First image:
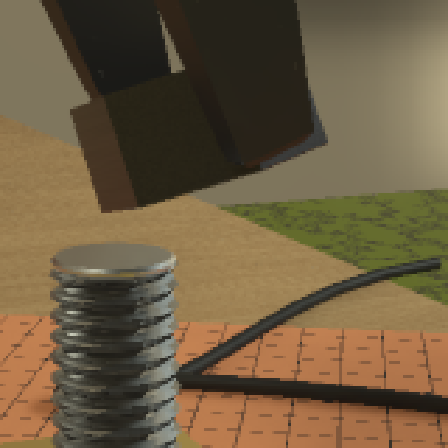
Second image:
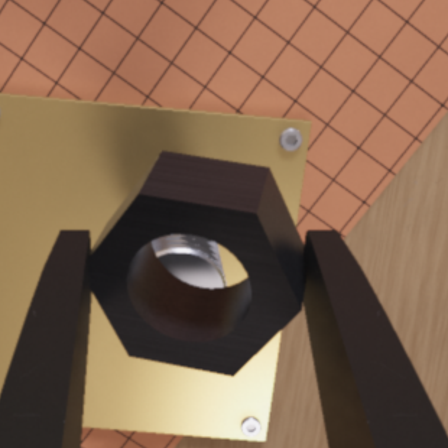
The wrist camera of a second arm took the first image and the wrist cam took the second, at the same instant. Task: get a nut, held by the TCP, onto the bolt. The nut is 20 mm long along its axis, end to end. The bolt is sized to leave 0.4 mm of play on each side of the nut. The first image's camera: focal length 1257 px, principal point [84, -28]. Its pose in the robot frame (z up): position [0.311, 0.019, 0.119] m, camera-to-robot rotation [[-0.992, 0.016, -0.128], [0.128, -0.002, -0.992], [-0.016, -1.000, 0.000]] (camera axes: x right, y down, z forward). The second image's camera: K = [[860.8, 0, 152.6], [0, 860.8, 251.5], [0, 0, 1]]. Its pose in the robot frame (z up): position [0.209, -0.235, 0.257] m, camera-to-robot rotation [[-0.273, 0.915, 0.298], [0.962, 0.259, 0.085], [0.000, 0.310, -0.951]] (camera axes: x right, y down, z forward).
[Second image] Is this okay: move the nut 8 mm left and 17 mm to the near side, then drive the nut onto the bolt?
No. That move goes the wrong way. Tilt the nut's rear end 14.9° right and 10.8° to the near side, pivoting on its leading end. Move the nut 8 mm left and 17 mm to the far side. Then push it straight on.
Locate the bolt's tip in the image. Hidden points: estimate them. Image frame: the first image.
[113, 255]
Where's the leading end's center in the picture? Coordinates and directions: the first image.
[213, 179]
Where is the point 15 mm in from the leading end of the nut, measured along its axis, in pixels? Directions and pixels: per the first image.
[187, 101]
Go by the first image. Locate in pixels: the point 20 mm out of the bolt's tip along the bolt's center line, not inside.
[111, 146]
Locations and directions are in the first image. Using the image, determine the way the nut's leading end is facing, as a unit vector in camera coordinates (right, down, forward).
[0.30, 0.94, -0.13]
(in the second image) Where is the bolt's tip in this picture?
[178, 295]
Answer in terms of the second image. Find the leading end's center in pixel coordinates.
[206, 239]
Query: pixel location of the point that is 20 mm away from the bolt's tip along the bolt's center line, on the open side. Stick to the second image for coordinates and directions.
[181, 328]
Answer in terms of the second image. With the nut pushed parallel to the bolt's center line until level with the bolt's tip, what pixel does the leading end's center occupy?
[203, 222]
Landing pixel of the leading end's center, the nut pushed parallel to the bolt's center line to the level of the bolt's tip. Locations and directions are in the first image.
[214, 251]
